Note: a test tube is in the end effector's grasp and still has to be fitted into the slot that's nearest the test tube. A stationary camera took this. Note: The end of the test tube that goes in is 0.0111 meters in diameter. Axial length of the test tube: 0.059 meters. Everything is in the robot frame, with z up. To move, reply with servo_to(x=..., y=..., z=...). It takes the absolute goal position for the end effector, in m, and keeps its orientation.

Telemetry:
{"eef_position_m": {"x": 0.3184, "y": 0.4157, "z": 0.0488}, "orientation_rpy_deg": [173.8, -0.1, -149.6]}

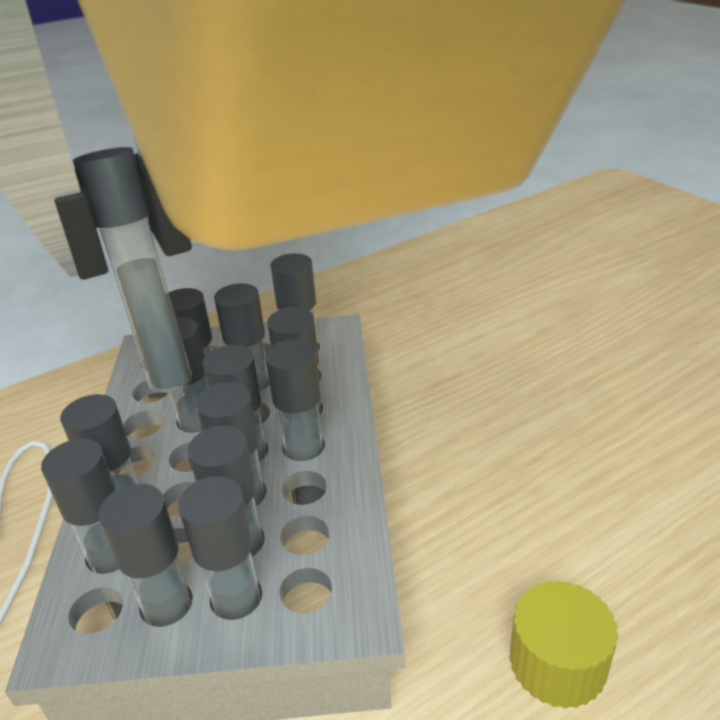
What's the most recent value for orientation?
[173.8, -0.1, -149.6]
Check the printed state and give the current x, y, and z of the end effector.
{"x": 0.3184, "y": 0.4157, "z": 0.0488}
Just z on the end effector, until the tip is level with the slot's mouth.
servo_to(x=0.3184, y=0.4157, z=0.0192)
